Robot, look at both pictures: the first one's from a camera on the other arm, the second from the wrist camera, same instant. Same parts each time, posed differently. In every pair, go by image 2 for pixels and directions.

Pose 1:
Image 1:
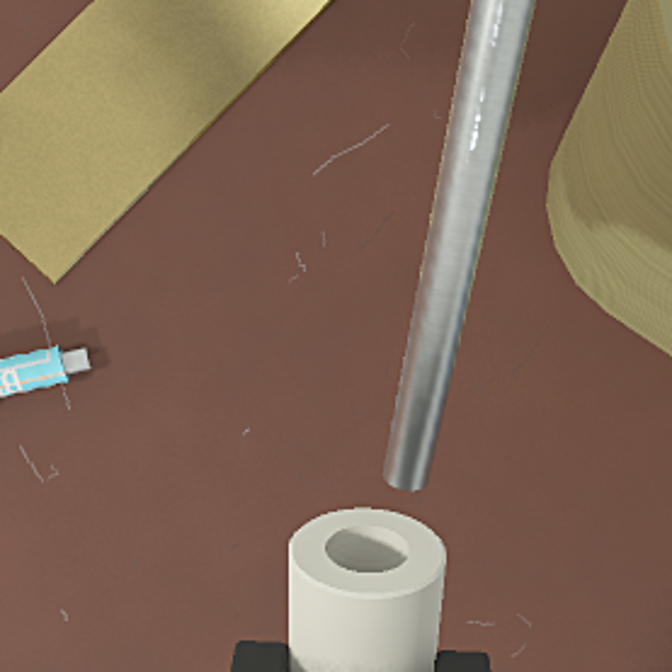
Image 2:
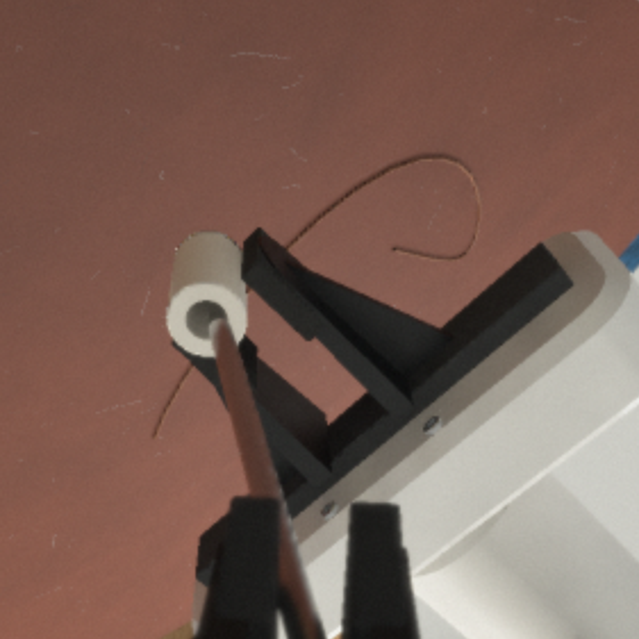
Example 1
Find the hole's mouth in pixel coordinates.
(206, 320)
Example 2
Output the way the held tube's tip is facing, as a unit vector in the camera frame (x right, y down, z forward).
[-0.19, -0.51, 0.84]

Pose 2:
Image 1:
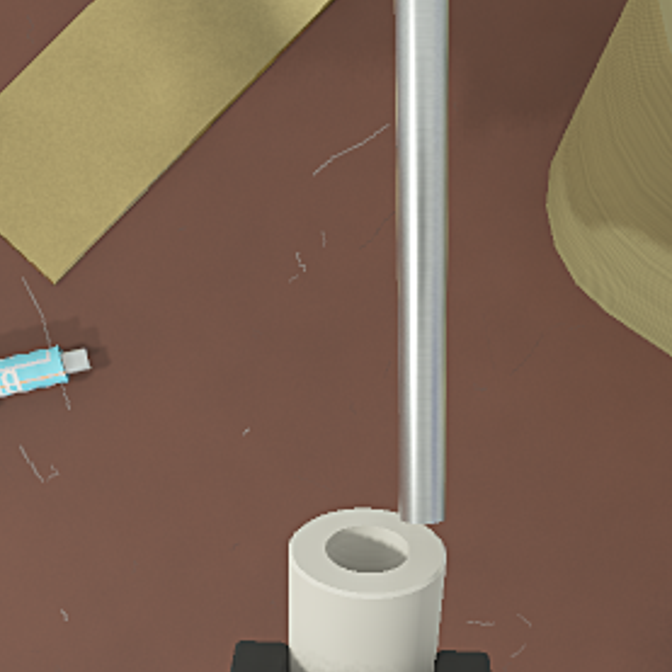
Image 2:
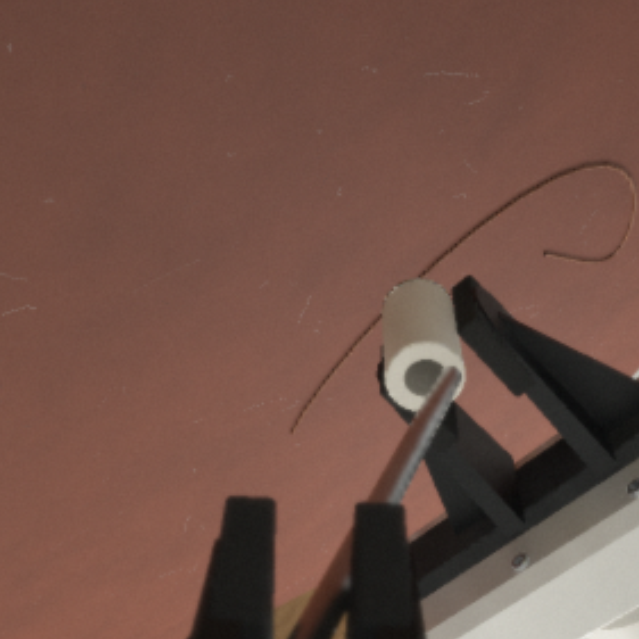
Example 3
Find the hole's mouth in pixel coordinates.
(425, 378)
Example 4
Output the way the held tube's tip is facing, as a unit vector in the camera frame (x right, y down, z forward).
[0.28, -0.41, 0.87]

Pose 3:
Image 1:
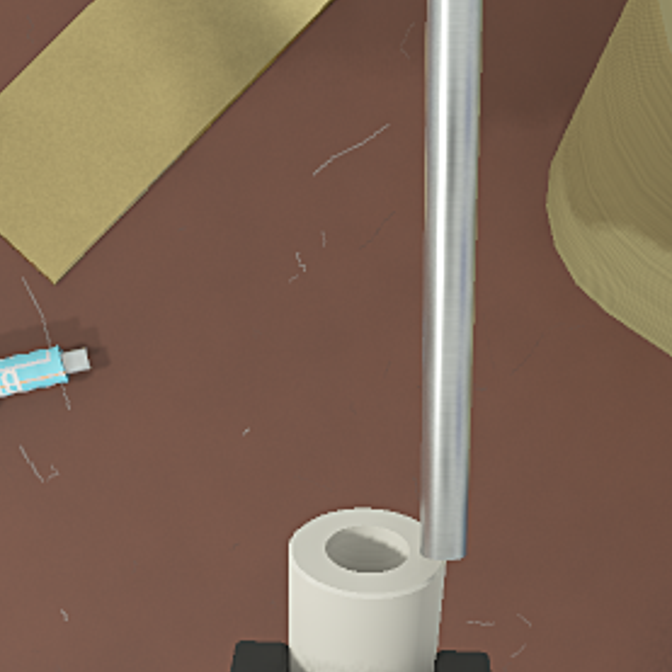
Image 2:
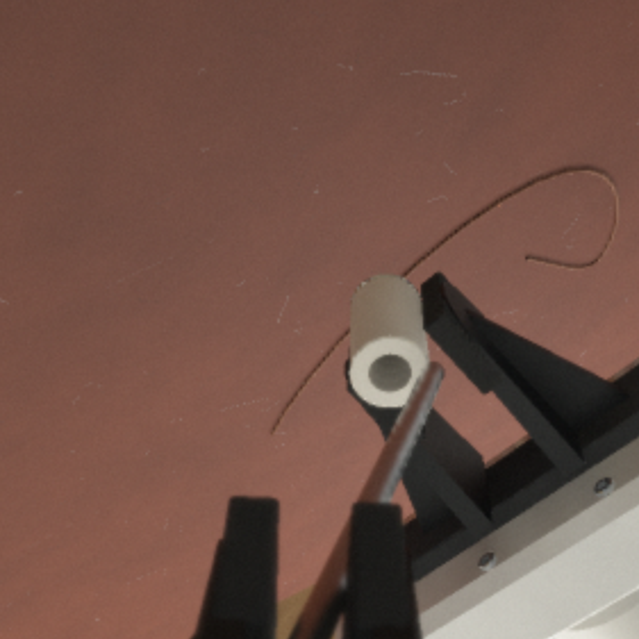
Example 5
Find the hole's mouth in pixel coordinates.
(390, 373)
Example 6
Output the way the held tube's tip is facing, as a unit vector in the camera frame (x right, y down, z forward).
[0.24, -0.42, 0.87]
